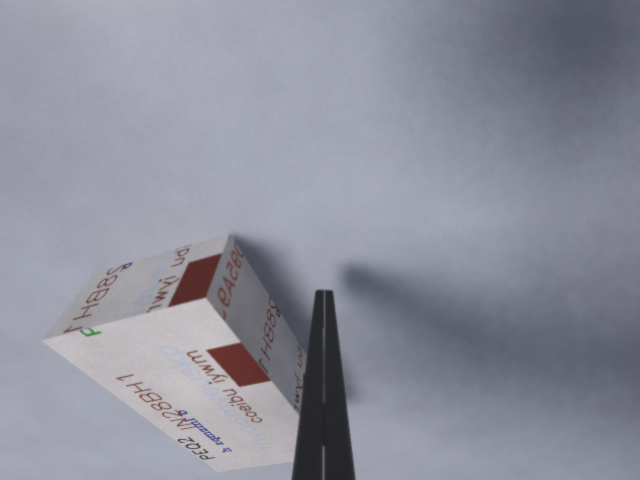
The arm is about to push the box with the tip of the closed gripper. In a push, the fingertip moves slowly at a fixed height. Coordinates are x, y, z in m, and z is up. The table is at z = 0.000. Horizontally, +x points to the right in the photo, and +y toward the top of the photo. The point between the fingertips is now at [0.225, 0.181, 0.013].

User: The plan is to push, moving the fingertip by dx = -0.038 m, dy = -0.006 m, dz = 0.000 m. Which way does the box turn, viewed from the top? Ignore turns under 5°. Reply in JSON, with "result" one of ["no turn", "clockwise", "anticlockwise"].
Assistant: {"result": "anticlockwise"}
